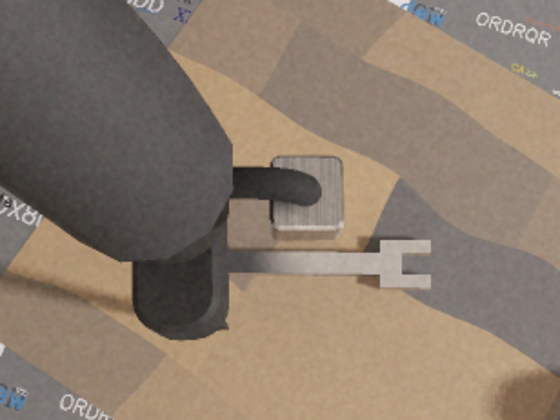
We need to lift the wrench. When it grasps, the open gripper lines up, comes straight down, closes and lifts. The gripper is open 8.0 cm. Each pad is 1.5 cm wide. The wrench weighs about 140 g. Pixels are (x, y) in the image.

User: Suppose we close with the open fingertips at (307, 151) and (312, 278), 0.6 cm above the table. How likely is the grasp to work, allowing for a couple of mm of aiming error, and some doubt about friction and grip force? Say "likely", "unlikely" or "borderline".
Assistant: borderline
